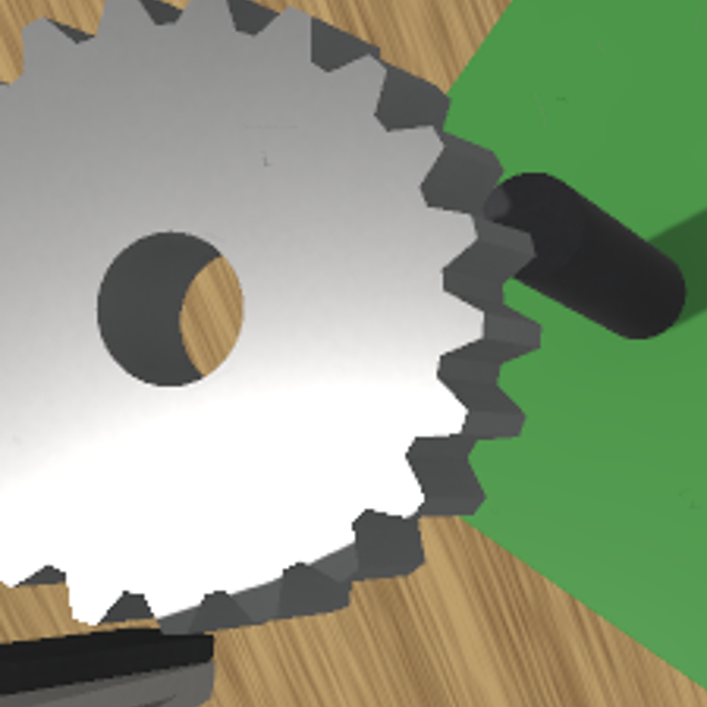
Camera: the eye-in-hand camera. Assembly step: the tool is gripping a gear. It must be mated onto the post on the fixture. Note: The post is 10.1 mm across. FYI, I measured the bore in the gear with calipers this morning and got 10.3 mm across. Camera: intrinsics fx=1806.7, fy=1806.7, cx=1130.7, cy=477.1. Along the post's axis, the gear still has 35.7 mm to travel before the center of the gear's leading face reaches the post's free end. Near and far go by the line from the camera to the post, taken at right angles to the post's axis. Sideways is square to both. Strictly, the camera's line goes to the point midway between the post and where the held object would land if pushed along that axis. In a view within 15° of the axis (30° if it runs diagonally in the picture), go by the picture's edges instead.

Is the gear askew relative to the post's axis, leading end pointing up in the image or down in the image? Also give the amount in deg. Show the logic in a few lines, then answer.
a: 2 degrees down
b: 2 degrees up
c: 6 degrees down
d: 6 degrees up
Leading end at [249, 321]
10 mm back along its center line: [161, 307]
If it were straight, that would be at [164, 291]
The difference has a component of 16.4 px down in the image
At about 15.31 px/mm, that's 16.4 / 15.31 = 1.1 mm
Its rear end leans asin(1.1 / 10) = 6° that way, so its leading end points up in the image
So: d
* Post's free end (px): [530, 225]
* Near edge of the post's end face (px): [577, 248]
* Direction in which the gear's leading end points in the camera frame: [0.09, 0.00, 1.00]
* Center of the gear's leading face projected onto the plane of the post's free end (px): [466, 398]
